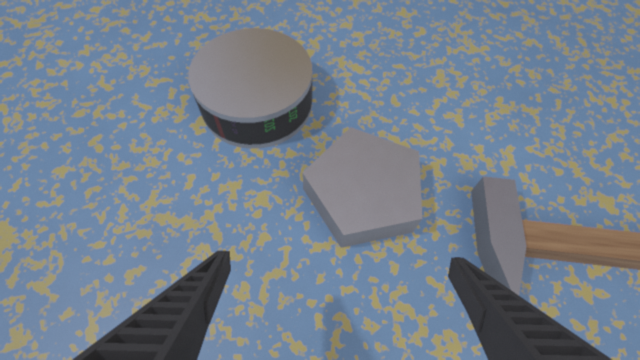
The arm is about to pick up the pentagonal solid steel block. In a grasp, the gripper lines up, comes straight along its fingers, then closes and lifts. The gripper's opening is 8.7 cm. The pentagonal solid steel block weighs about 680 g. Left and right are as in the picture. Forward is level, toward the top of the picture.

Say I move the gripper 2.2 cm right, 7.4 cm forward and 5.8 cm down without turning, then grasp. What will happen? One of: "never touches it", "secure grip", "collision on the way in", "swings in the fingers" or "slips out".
secure grip

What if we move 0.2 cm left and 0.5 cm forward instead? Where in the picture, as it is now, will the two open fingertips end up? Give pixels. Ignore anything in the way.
(228, 247) and (443, 254)

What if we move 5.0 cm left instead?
(104, 259) and (325, 266)

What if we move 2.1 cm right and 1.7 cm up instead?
(281, 247) and (522, 254)

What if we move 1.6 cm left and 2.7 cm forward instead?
(201, 199) and (402, 205)
